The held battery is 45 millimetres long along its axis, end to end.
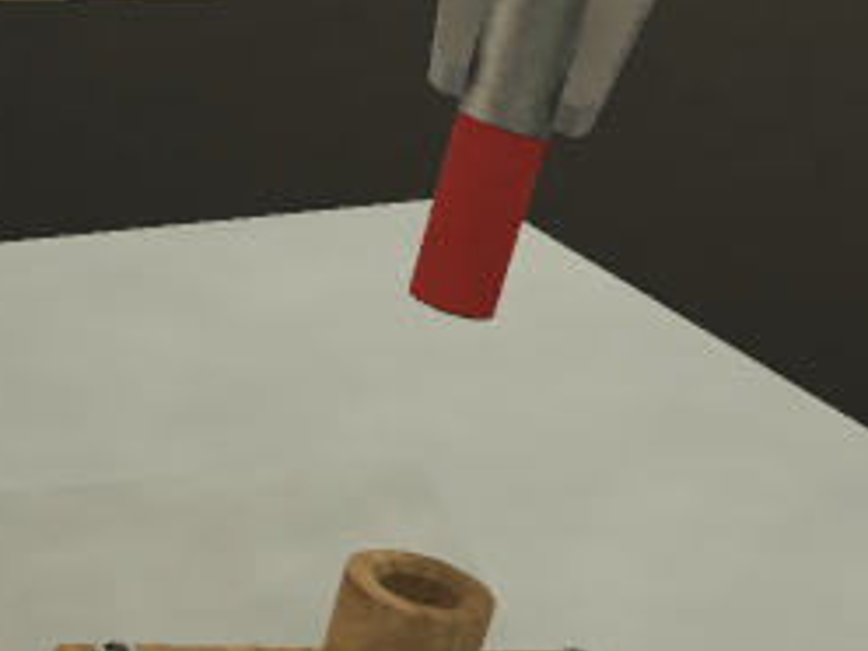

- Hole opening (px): [421, 583]
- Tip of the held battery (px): [450, 305]
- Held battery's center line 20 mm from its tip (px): [499, 138]
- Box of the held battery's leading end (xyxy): [409, 290, 490, 321]
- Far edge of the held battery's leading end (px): [453, 297]
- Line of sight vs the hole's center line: 68°
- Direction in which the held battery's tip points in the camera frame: [-0.32, 0.88, 0.36]
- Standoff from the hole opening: 36.2 mm
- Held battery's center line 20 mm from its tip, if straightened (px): [499, 138]
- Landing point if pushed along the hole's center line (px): [371, 575]

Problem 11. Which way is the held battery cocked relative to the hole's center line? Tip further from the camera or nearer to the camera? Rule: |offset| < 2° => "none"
none

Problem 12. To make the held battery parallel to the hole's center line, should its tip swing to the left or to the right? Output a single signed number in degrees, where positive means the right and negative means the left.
0

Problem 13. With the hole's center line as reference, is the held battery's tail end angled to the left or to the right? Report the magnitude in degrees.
0°

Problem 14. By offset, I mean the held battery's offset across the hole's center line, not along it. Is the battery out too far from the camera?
No

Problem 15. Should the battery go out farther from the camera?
Yes

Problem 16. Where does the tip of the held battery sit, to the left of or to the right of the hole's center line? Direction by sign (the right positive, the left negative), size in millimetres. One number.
-6.3

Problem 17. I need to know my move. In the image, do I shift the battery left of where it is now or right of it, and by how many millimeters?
Right of it, 6.3 mm
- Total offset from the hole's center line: 6.7 mm
